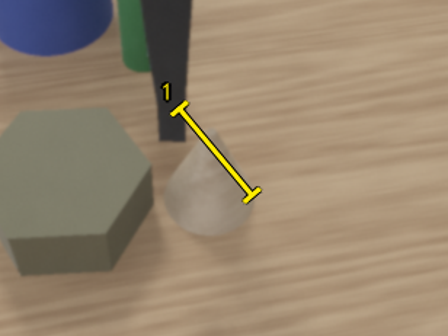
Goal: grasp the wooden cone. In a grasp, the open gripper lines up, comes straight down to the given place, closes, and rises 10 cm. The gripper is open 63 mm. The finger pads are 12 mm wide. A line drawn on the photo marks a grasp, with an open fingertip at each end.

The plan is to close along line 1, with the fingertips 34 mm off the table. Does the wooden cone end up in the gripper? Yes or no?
Yes
